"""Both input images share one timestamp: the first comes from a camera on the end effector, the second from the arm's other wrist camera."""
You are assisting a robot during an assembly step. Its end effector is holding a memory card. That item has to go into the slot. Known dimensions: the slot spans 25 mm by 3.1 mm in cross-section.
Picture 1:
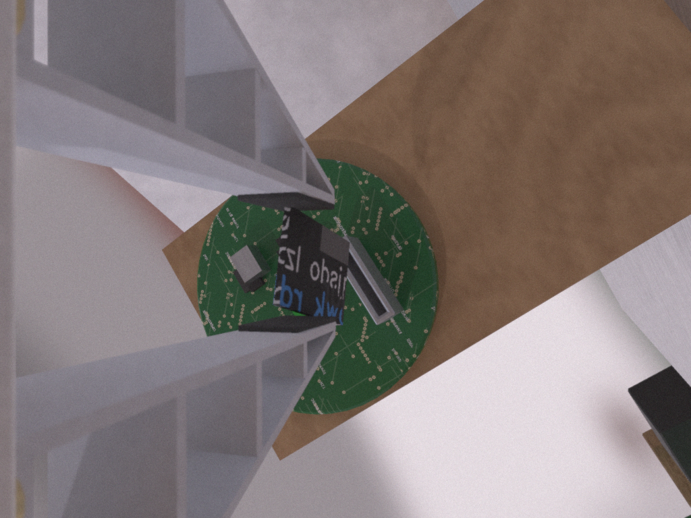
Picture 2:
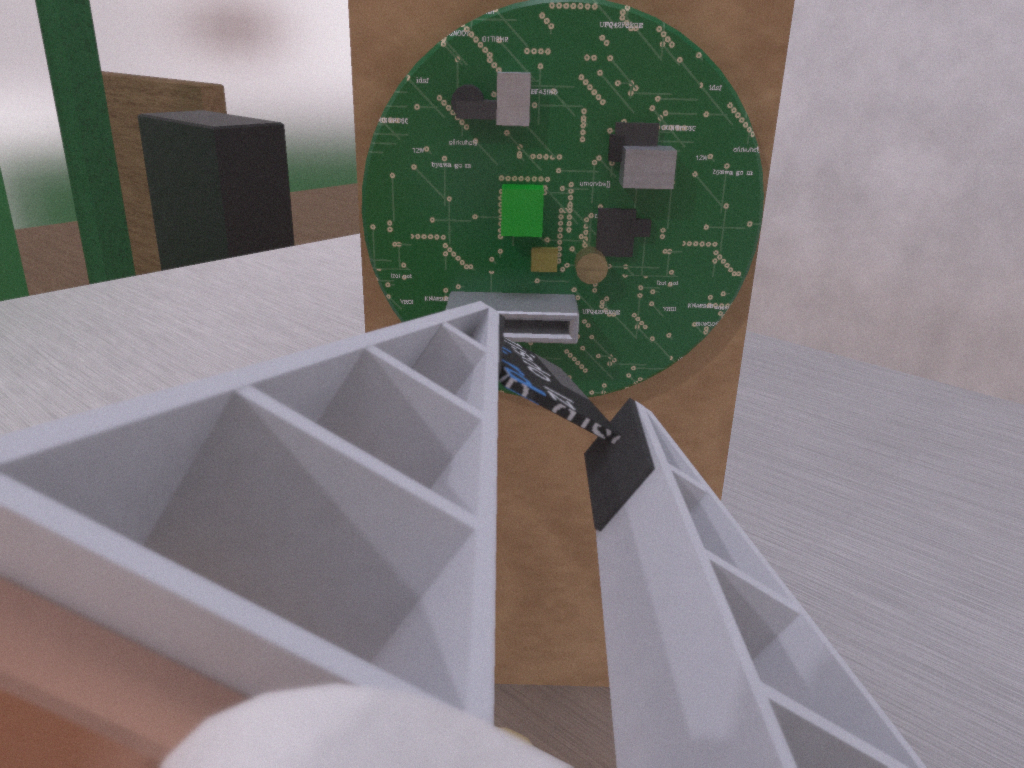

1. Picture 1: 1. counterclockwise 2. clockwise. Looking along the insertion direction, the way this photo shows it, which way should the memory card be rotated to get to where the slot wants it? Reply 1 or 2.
1

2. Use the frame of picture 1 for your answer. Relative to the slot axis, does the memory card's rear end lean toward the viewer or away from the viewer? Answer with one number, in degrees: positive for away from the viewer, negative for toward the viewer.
8

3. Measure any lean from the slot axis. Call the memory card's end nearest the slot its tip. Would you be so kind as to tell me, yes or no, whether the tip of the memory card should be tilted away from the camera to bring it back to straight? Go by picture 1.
Yes

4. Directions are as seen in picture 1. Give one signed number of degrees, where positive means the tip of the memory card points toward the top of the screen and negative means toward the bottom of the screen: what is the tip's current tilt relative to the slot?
-15

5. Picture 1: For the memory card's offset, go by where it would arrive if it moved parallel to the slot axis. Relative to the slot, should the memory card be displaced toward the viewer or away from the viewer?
Toward the viewer

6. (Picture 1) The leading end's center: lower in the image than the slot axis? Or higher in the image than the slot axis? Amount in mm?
Lower, 0.5 mm
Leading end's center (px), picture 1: (343, 283)
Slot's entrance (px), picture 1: (360, 279)
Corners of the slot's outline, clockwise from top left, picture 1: (335, 249), (343, 243), (386, 311), (378, 317)
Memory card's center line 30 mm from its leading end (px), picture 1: (286, 256)
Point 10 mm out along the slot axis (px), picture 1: (351, 280)
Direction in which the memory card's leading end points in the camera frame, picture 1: [0.44, 0.25, 0.86]
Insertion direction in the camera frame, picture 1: [0.30, 0.01, 0.95]
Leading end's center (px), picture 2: (511, 346)
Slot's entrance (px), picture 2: (511, 327)
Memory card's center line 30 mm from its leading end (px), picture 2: (561, 407)
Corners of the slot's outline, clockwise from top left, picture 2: (453, 318), (570, 322), (569, 335), (453, 332)
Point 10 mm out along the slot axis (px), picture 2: (510, 343)
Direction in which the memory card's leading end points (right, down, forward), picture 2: [-0.28, -0.38, 0.88]
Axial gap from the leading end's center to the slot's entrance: 14.6 mm
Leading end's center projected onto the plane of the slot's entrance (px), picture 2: (512, 322)
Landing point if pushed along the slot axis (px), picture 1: (357, 281)

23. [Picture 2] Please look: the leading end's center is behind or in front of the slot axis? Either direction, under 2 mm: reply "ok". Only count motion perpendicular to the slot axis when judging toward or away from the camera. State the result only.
ok

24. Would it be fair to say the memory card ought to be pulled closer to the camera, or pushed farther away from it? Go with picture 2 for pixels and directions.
pushed
